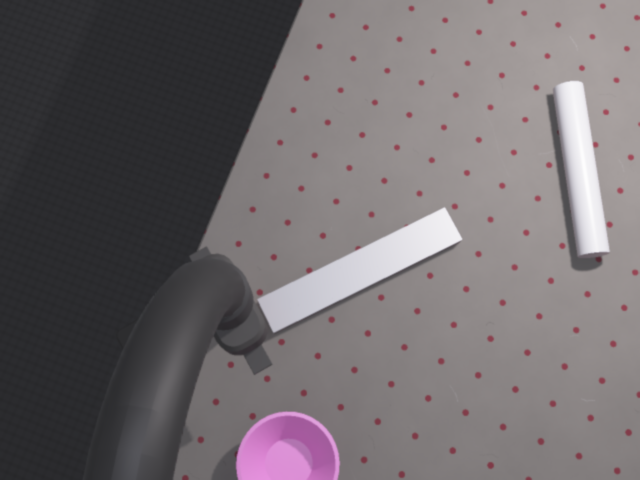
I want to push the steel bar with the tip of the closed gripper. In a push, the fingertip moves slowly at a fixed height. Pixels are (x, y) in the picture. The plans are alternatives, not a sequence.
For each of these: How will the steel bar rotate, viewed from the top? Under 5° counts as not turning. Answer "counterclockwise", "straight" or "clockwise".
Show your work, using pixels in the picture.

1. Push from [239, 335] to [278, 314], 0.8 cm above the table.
Center of mass: [360, 270]
Looking along the push, its line passes 0.1 cm left of the center of mass.
That leaves almost no lever to turn it.
Answer: straight

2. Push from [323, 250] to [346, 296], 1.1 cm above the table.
Center of mass: [360, 270]
Looking along the push, its line passes 2.4 cm right of the center of mass.
Pushing on the right turns it counterclockwise.
Answer: counterclockwise

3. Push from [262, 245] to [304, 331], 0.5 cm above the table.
Center of mass: [360, 270]
Looking along the push, its line passes 7.7 cm right of the center of mass.
Pushing on the right turns it counterclockwise.
Answer: counterclockwise

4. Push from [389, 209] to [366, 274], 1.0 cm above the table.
Center of mass: [360, 270]
Looking along the push, its line passes 0.8 cm left of the center of mass.
Pushing on the left turns it clockwise.
Answer: clockwise

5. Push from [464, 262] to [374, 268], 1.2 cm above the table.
Center of mass: [360, 270]
The line of the push goes through the center of mass.
The fingertip meets that side 68° from head-on, so it slides along it, and the force ends up right of the center of mass.
That turns it counterclockwise.
Answer: counterclockwise

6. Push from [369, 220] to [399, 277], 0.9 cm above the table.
Center of mass: [360, 270]
Looking along the push, its line passes 3.2 cm left of the center of mass.
Pushing on the left turns it clockwise.
Answer: clockwise

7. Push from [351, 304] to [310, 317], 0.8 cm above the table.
Center of mass: [360, 270]
Looking along the push, its line passes 2.9 cm left of the center of mass.
The fingertip meets that side 82° from head-on, so it slides along it, and the force ends up near the center of mass.
Answer: straight

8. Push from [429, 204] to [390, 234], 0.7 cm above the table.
Center of mass: [360, 270]
Looking along the push, its line passes 1.0 cm right of the center of mass.
The fingertip meets that side 78° from head-on, so it slides along it, and the force ends up near the center of mass.
Answer: straight
